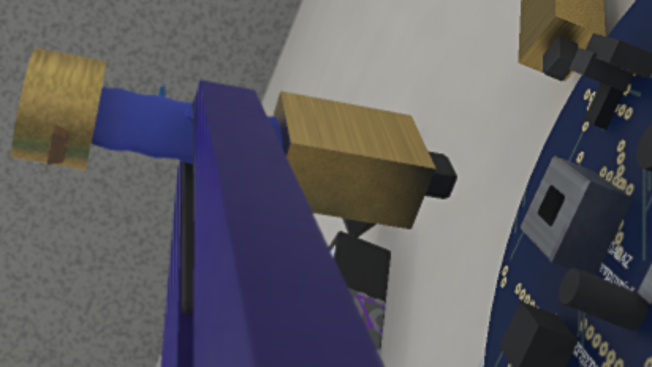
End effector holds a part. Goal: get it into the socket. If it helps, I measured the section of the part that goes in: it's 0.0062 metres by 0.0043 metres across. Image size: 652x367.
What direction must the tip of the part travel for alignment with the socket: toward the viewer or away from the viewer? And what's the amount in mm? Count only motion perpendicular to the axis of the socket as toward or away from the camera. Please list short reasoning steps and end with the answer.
Tip at (448, 177), socket at (551, 205)
Gap along the axis ≈ 14.6 mm
Pushed straight in, it lands at (540, 214)
Its miss has a component of 6.3 px away from the viewer
Scale that way ≈ 2.83 px/mm
Offset = 6.3 / 2.83 = 2.2 mm
Final answer: Toward, 2.2 mm
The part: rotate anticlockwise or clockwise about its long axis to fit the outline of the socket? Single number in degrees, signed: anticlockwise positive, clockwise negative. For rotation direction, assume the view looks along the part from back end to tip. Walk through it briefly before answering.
Across its tip, its midline runs from (444, 187) to (452, 166)
Matched to the socket, that would run from (445, 189) to (451, 165)
So it's rolled about 17° clockwise
Final answer: +17
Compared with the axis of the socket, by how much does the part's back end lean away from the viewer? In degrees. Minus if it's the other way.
-7
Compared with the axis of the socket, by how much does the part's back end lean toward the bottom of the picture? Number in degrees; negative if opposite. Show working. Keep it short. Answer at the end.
Tip at (448, 177)
50 mm back along its center line: (111, 117)
If it were straight, that would be at (132, 50)
The difference has a component of 68.2 px toward the bottom of the picture
At about 7.01 px/mm, that's 68.2 / 7.01 = 9.7 mm
Its back end leans asin(9.7 / 50) = 11° that way, so its tip points toward the top of the picture
Final answer: +11
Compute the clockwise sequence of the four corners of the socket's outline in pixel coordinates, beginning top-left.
(550, 183), (566, 196), (551, 228), (536, 213)
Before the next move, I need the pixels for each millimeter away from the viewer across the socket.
2.9
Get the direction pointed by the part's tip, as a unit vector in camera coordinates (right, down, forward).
[0.97, 0.19, 0.14]
